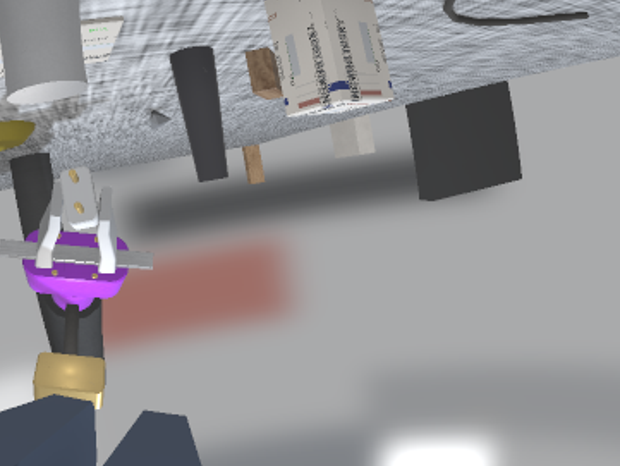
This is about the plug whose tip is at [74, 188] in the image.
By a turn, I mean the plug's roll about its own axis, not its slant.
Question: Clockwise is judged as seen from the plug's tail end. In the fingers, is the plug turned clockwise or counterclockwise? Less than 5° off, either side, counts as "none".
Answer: Clockwise
